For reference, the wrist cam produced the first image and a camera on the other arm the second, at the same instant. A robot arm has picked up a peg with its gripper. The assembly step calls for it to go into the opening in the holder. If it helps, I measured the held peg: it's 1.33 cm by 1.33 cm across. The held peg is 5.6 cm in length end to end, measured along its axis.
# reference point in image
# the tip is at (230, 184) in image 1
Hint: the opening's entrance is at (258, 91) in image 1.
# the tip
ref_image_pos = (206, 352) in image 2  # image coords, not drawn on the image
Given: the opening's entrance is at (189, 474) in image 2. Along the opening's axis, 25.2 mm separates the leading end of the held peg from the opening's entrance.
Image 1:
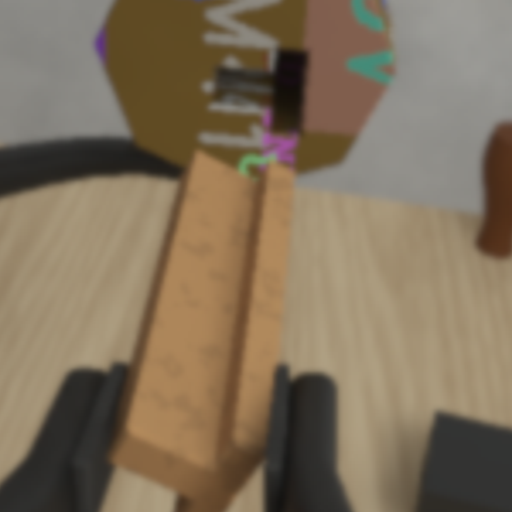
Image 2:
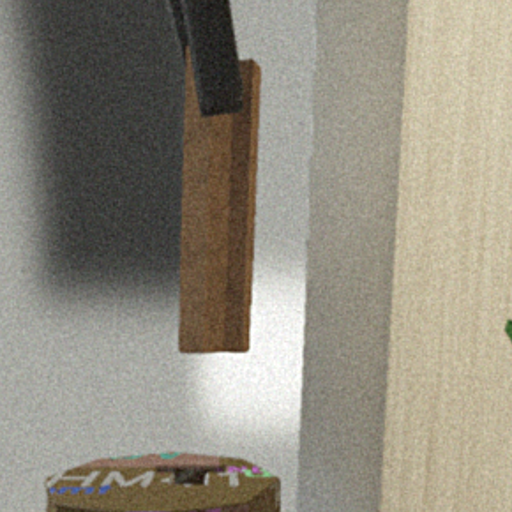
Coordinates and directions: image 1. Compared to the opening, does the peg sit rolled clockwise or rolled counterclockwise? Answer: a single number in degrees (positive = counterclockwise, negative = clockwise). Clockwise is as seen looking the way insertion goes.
-25
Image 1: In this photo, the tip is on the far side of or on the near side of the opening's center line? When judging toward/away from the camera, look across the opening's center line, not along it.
Far side
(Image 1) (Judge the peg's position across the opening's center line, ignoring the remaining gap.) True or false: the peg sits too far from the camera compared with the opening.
True
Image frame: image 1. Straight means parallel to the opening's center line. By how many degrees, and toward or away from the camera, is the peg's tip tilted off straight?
2 degrees, toward the camera.
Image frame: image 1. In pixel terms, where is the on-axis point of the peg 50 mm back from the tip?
(184, 428)
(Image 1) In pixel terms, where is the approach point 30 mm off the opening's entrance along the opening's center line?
(240, 178)
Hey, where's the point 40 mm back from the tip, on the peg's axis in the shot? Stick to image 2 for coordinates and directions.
(213, 145)
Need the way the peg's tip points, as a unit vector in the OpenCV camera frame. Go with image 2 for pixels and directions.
[-0.04, 0.99, 0.10]
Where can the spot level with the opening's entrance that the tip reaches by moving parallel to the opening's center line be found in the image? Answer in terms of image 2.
(206, 476)
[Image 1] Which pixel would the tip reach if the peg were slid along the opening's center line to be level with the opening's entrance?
(246, 110)
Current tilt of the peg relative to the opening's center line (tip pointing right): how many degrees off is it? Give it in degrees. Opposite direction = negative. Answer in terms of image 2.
-2
